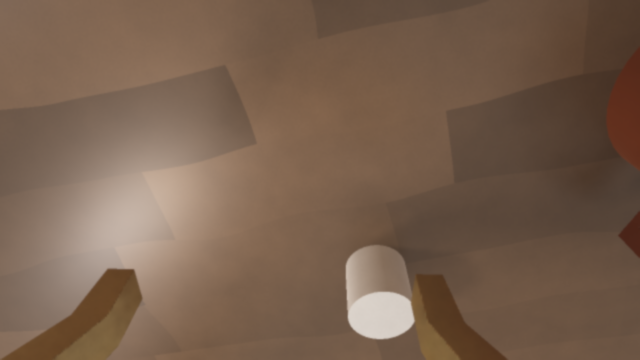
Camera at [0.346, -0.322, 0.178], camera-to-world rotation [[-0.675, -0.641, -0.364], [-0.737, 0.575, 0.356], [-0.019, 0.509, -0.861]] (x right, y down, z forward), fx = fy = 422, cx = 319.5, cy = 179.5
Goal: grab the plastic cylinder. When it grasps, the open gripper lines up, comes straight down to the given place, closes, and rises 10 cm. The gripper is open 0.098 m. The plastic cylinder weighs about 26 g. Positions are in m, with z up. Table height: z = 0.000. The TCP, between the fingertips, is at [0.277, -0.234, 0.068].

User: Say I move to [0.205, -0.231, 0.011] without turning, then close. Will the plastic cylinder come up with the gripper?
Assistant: Yes.

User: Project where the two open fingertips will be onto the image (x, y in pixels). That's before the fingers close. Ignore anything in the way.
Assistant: [287, 286] and [469, 289]

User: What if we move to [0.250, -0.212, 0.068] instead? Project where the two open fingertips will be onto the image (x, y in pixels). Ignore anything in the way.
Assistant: [163, 349] and [409, 354]

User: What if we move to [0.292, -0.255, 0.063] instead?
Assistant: [141, 221] and [432, 225]

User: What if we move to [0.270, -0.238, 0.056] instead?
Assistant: [172, 267] and [427, 272]

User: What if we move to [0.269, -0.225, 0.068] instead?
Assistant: [143, 308] and [406, 313]
